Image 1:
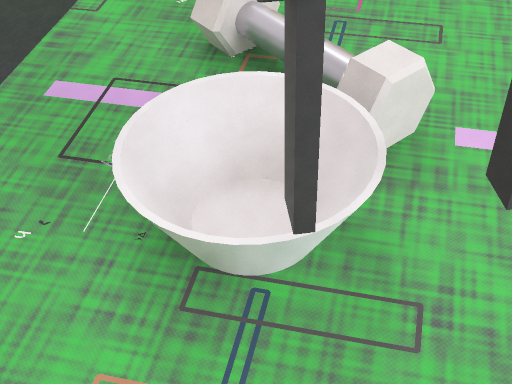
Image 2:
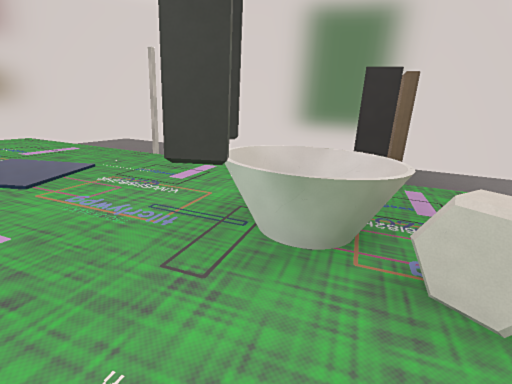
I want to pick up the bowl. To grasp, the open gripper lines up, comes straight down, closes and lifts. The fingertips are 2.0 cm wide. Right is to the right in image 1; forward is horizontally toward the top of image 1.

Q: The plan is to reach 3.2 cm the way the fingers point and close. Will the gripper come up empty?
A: Yes
